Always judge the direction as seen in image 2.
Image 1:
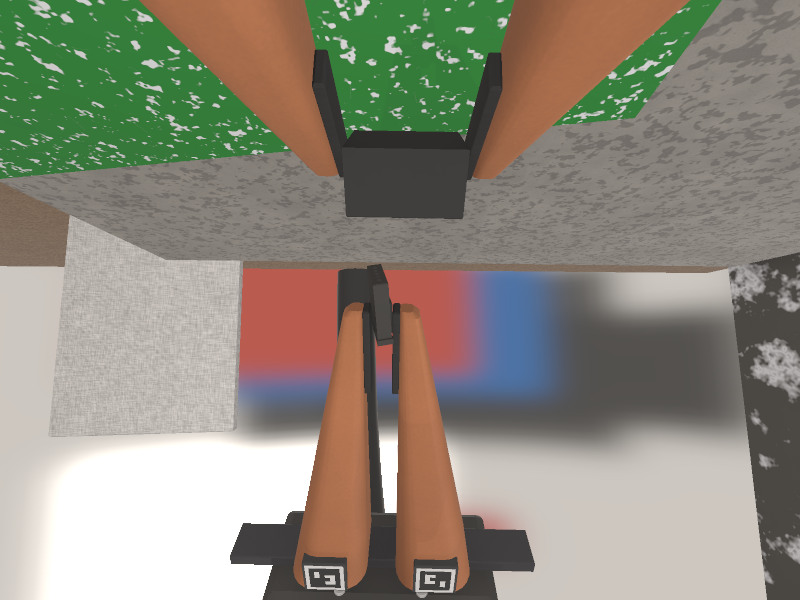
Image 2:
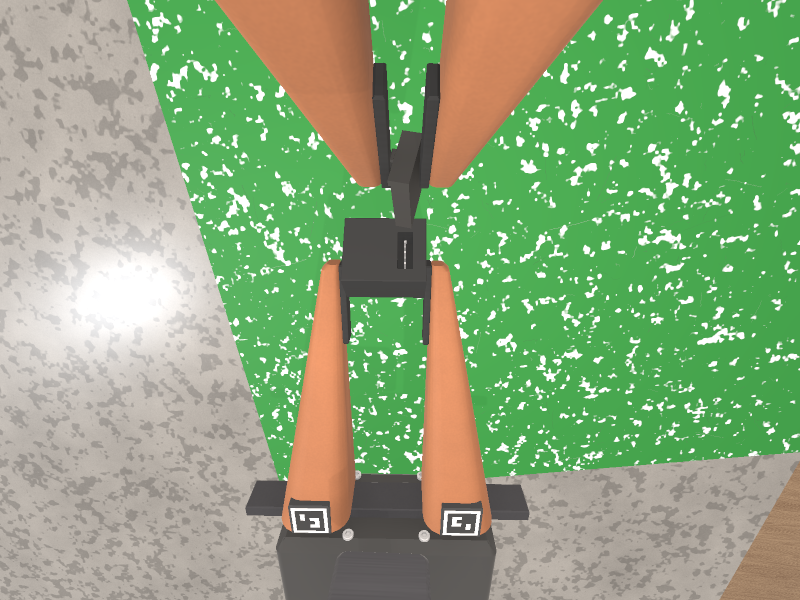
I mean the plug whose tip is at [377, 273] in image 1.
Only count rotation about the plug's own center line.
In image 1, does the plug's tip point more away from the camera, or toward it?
Toward
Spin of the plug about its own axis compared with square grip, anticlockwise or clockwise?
Clockwise
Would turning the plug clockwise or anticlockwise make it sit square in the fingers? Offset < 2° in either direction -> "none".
Anticlockwise
